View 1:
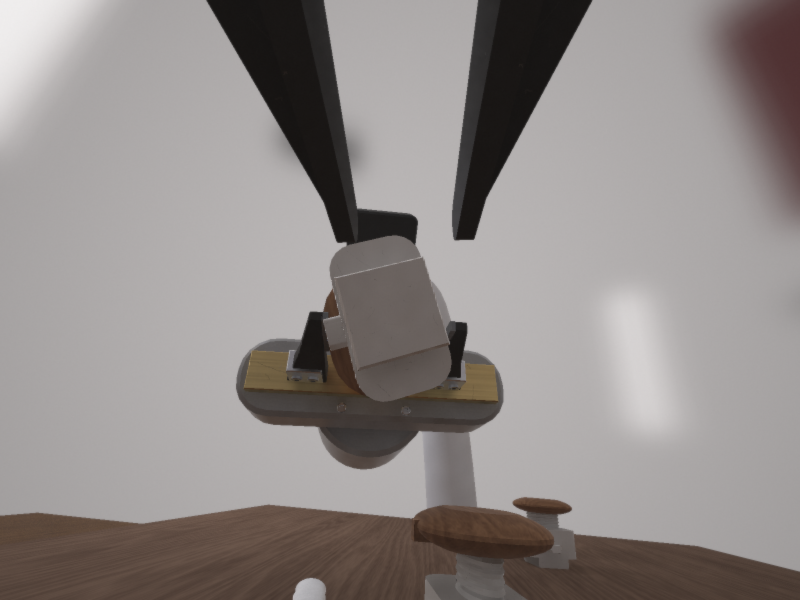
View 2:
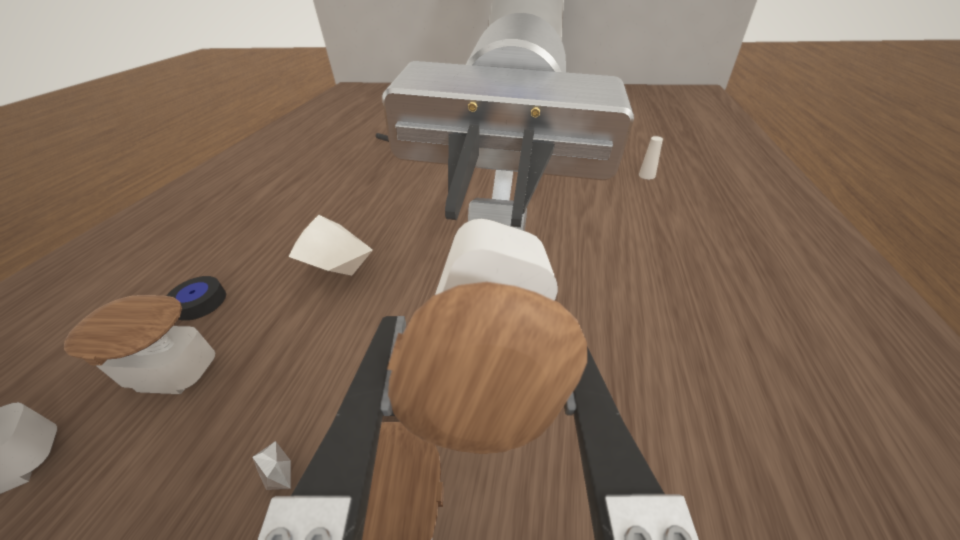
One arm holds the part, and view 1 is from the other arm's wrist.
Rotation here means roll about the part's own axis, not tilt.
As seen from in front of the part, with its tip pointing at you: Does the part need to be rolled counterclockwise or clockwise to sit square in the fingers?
clockwise
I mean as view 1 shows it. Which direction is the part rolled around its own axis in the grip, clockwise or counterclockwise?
counterclockwise
